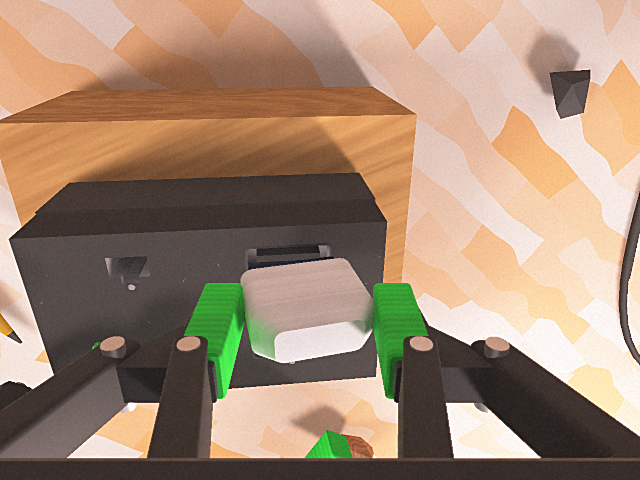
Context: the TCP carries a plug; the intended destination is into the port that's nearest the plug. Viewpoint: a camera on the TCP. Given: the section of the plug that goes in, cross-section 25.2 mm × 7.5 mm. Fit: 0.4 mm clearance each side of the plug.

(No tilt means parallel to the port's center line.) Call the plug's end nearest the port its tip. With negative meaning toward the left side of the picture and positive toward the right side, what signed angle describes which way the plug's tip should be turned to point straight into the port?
+8°

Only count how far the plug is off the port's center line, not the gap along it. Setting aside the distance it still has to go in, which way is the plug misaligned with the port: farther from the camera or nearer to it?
Nearer
